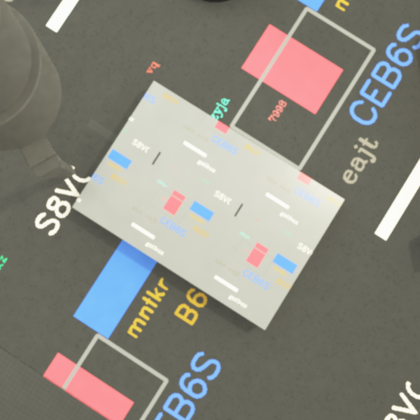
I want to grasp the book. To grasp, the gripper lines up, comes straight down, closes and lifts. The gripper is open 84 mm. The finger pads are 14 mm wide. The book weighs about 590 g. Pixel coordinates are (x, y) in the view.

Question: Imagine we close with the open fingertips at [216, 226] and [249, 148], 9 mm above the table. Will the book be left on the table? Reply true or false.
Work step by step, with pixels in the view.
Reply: Way in: a finger hits the book at [246, 142].
Answer: true
